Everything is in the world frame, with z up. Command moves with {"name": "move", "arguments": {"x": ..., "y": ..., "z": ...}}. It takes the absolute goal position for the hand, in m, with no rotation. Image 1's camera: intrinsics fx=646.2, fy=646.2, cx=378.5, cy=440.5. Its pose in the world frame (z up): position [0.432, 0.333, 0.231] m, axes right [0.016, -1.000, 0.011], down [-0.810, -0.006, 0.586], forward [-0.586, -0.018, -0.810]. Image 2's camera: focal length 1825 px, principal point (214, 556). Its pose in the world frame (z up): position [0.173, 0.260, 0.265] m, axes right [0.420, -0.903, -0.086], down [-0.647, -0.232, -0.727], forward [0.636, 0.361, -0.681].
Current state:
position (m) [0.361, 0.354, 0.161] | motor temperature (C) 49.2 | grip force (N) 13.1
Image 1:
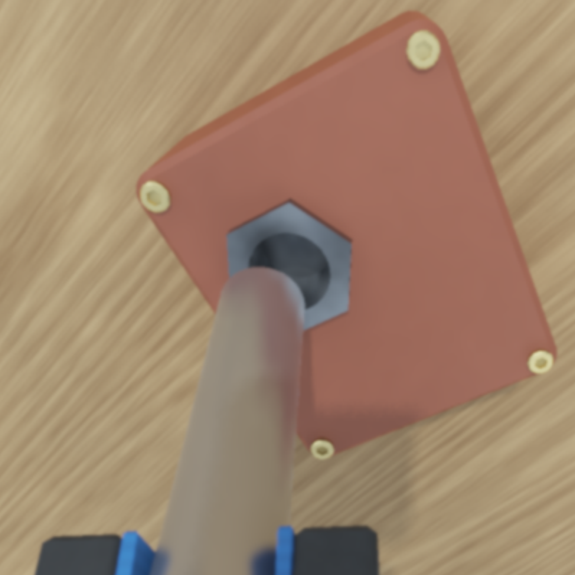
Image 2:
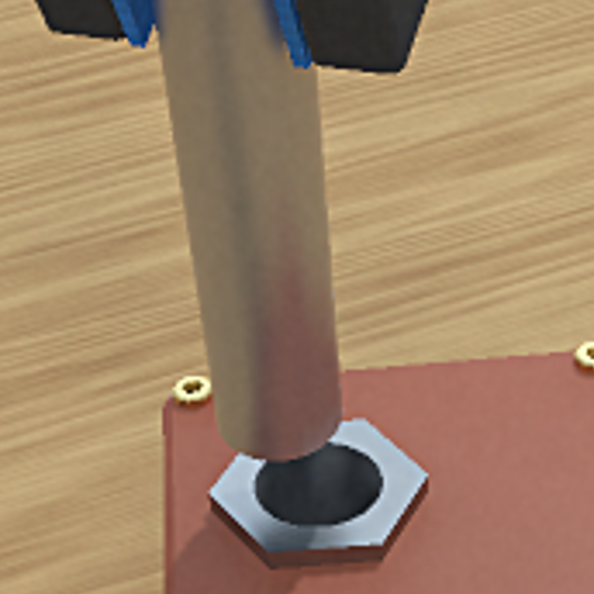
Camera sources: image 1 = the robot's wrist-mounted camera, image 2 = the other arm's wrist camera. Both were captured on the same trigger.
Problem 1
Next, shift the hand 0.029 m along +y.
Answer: {"name": "move", "arguments": {"x": 0.361, "y": 0.383, "z": 0.161}}
